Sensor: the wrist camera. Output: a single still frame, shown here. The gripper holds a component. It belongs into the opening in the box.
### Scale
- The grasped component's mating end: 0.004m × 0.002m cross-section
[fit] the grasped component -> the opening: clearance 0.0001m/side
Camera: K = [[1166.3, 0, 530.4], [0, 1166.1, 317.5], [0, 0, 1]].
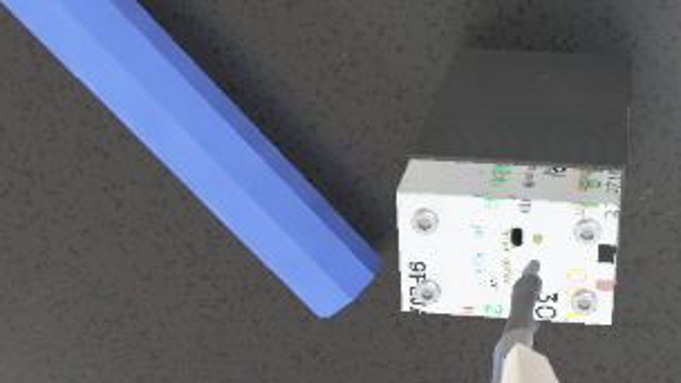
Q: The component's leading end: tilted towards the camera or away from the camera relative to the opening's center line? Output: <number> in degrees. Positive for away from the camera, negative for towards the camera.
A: 7
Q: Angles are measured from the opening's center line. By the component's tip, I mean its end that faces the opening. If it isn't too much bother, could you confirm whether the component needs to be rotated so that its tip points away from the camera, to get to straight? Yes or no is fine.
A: No
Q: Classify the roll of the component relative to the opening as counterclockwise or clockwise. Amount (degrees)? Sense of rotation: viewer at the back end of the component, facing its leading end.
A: Can't tell exactly from this view: probably between 43° clockwise and 15° clockwise. I'd look again from closer, or from another side.
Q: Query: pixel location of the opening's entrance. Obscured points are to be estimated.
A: (517, 237)
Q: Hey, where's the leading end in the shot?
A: (531, 267)
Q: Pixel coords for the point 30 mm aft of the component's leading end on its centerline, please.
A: (514, 342)
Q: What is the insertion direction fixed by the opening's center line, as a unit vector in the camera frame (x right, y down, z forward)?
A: [0.10, -0.54, 0.84]
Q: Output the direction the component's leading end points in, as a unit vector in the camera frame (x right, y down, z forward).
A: [0.09, -0.44, 0.89]
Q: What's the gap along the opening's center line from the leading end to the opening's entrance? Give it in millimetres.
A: 10.7 mm
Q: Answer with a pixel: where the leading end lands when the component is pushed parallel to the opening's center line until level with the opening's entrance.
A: (537, 239)
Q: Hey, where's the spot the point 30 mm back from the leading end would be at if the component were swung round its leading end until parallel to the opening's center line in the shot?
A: (512, 360)
